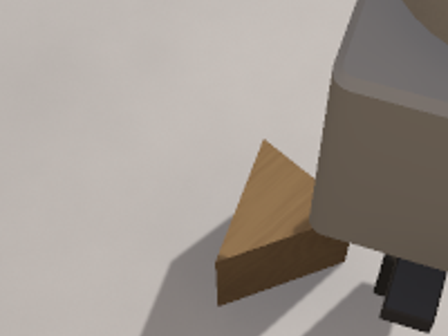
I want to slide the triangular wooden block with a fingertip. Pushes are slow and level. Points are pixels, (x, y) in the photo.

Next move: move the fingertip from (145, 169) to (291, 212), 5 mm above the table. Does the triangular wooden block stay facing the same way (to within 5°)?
No
